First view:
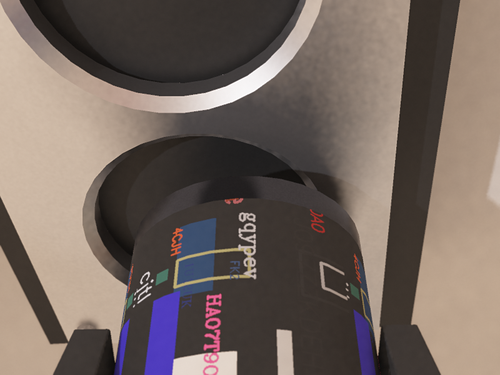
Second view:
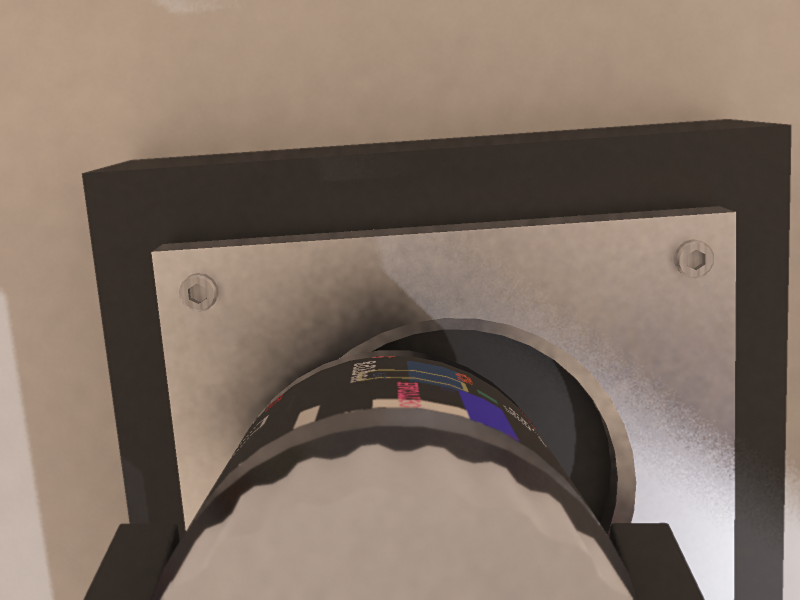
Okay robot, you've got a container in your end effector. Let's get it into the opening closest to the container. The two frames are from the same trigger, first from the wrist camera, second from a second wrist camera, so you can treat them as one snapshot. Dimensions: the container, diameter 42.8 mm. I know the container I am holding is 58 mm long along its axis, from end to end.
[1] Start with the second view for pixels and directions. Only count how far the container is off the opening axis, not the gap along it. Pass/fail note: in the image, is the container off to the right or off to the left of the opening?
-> Off to the left
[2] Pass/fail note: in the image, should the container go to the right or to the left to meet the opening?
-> To the right
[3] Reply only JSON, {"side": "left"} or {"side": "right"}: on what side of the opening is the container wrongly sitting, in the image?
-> {"side": "left"}
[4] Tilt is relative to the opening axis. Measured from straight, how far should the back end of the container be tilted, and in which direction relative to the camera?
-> 7°, away from the camera
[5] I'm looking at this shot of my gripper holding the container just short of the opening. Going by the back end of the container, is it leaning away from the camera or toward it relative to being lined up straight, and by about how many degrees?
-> Toward the camera, 7°
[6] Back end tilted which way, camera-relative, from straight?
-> Toward the camera.
